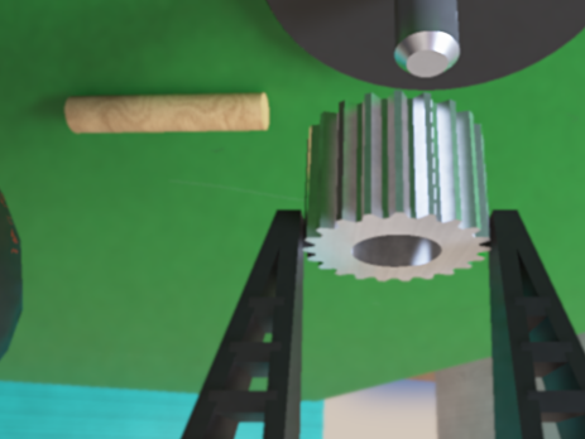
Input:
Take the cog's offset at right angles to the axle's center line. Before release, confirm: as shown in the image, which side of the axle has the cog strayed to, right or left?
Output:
Left
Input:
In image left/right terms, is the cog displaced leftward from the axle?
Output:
Yes
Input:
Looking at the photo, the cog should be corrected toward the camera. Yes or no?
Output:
No
